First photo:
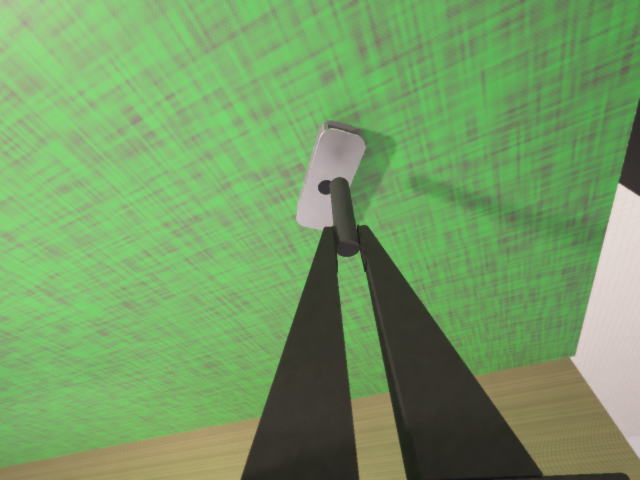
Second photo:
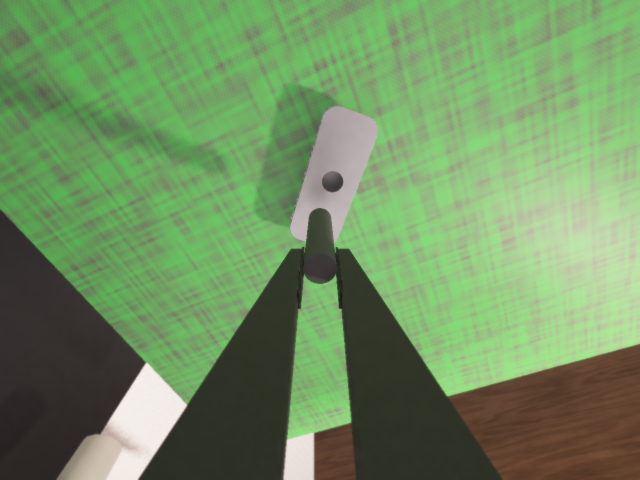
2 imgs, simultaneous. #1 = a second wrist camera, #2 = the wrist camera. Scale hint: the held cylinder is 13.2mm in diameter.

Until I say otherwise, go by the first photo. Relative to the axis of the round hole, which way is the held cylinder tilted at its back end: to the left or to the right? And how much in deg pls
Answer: 0°
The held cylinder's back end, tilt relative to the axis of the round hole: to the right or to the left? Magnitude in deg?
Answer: 0°
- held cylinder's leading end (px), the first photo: (339, 185)
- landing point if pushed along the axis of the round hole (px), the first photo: (337, 169)
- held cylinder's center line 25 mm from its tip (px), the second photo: (319, 234)
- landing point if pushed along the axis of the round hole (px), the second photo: (319, 205)
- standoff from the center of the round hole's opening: 23.7 mm
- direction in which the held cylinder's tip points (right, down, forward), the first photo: [-0.03, -0.69, 0.72]
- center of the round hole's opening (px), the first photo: (326, 187)
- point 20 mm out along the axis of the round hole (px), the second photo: (334, 190)
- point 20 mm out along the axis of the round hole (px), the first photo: (327, 201)
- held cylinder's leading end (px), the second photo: (319, 219)
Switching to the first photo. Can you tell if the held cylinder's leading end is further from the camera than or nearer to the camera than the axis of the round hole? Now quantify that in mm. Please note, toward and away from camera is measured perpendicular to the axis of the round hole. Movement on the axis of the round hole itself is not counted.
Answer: 14.9 mm nearer
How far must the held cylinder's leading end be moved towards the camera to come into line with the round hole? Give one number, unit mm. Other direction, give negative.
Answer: -14.9
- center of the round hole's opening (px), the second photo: (332, 181)
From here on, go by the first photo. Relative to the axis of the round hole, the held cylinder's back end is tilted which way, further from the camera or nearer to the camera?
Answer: further
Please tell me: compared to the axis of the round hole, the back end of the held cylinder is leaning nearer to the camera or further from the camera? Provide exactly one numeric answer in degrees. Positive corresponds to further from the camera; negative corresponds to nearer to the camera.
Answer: 3
